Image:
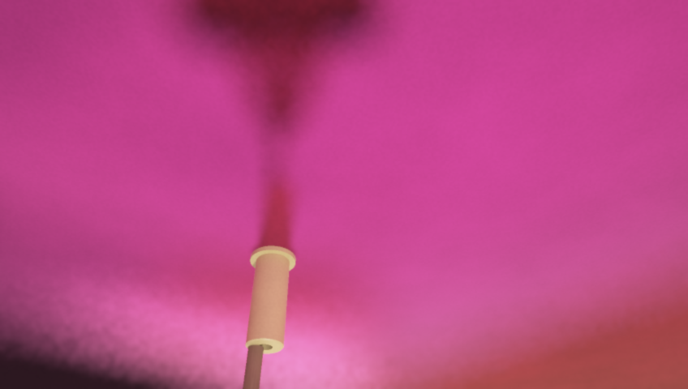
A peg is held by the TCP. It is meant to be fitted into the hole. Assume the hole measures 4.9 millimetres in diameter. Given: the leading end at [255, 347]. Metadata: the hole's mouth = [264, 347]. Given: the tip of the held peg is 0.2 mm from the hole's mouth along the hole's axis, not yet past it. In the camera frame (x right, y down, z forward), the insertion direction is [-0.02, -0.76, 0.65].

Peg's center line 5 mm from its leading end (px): [253, 364]
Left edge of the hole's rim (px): [256, 346]
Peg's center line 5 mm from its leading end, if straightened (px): [254, 364]
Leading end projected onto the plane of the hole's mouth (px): [256, 347]
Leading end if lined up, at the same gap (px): [264, 347]
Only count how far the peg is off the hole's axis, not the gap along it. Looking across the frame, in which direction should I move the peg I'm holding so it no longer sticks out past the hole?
To the right.
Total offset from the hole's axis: 2.5 mm
